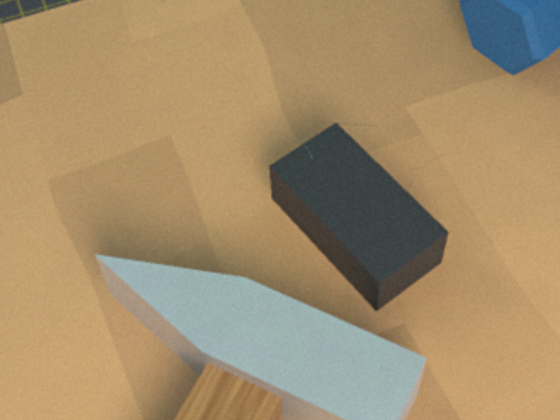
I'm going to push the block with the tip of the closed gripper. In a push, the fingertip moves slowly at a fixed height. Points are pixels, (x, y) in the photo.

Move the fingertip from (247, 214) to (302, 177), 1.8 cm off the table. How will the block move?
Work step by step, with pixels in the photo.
In the photo, it goes mostly right.
The center of mass is at (355, 214). Projected to the push's height, it's at (356, 204).
The push's line passes above the center of mass.
Pushing right, above the center of mass, turns it clockwise.
Answer: It slides, and turns clockwise by about 15° (seen from above).
